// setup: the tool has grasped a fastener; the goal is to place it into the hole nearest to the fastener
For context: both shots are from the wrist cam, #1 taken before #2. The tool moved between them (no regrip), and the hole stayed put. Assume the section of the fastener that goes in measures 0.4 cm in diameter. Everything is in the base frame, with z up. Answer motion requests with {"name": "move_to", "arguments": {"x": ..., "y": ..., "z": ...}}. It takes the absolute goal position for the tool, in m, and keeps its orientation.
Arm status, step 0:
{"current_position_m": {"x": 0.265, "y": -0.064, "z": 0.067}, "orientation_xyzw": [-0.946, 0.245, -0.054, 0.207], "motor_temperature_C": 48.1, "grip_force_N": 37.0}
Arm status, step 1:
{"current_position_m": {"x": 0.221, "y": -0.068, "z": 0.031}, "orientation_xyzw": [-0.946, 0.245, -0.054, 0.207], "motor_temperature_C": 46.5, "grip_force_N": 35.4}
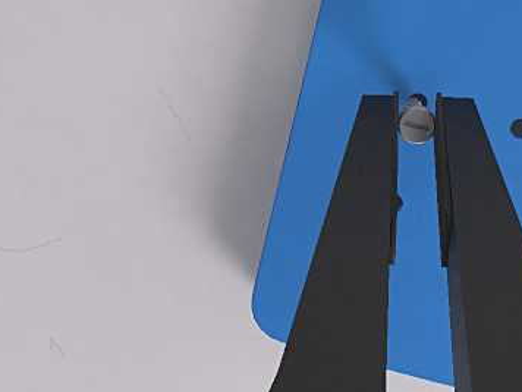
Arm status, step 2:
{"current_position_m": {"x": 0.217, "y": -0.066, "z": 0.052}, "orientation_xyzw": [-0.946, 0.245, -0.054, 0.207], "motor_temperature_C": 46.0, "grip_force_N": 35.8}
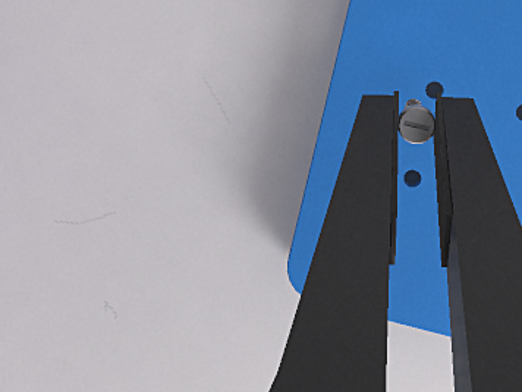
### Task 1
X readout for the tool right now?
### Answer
0.217 m
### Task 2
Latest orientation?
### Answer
[-0.946, 0.245, -0.054, 0.207]
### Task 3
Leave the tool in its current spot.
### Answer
{"name": "move_to", "arguments": {"x": 0.217, "y": -0.066, "z": 0.052}}
